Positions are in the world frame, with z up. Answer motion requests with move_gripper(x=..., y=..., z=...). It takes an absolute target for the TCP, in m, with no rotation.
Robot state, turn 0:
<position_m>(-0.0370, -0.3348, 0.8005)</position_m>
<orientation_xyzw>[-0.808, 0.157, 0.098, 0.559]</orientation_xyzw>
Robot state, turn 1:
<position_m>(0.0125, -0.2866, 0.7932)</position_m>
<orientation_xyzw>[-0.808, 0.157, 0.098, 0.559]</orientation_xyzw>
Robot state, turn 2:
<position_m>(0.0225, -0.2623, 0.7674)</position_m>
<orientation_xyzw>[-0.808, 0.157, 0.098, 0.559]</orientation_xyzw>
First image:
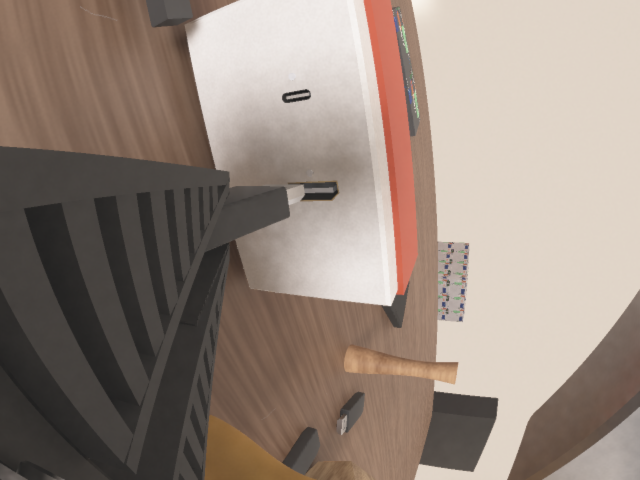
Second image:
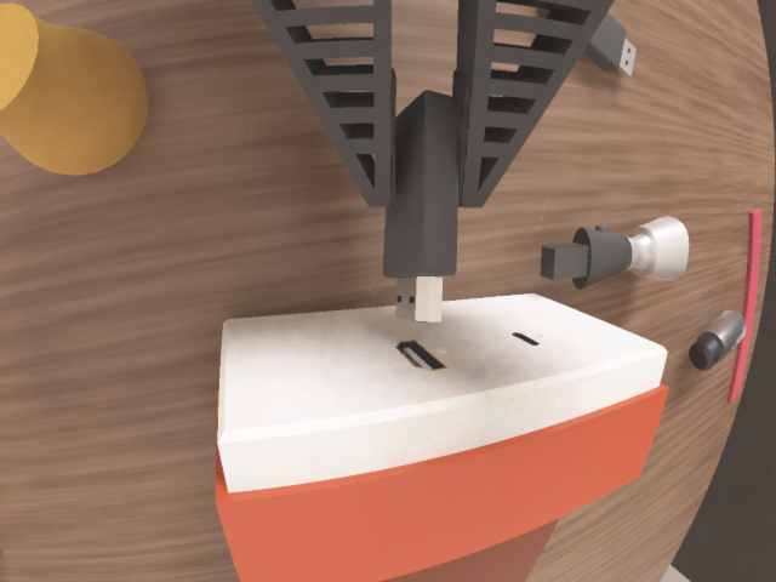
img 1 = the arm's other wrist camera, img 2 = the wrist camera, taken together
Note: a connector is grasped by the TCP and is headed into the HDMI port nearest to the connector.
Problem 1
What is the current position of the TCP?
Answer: (0.0225, -0.2623, 0.7674)
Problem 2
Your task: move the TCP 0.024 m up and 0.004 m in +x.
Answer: move_gripper(x=0.0265, y=-0.2623, z=0.7914)
